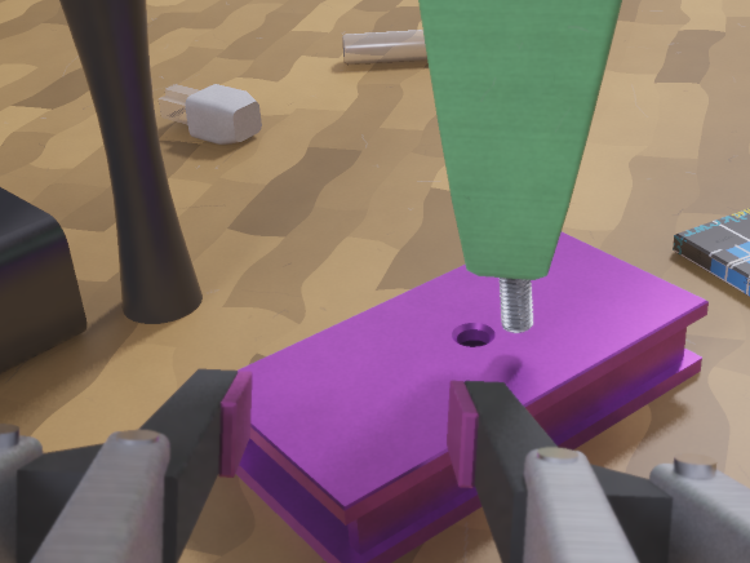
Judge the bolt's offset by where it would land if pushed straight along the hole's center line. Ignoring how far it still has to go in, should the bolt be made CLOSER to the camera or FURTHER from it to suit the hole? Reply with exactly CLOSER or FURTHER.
FURTHER
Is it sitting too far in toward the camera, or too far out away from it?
Too far in toward the camera
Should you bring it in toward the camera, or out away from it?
Out away from it
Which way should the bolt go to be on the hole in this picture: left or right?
left
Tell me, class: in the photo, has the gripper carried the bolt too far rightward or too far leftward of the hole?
It has carried it too far rightward.
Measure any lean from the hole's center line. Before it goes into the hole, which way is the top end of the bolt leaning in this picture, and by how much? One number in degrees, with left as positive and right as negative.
2°
